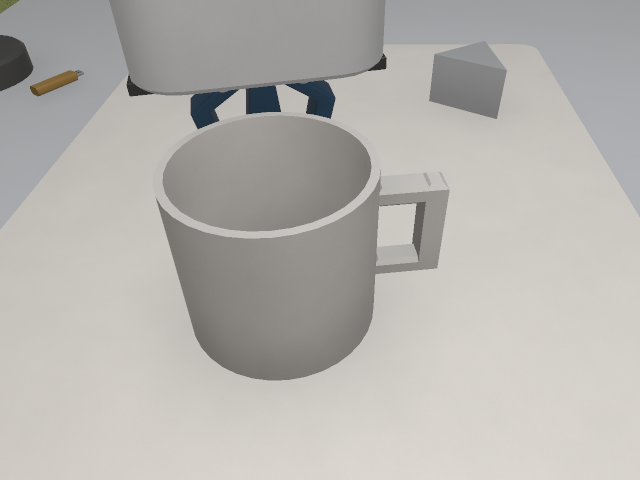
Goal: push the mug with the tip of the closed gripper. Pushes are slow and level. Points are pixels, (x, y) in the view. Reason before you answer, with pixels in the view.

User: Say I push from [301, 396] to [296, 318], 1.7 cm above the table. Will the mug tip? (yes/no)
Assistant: Center of mass: [290, 252]
The push is 1.7 cm up, and the edge of the base is 4.2 cm past the center of mass.
Tipping takes table friction over about 2.5, and most tables have less.
Answer: no
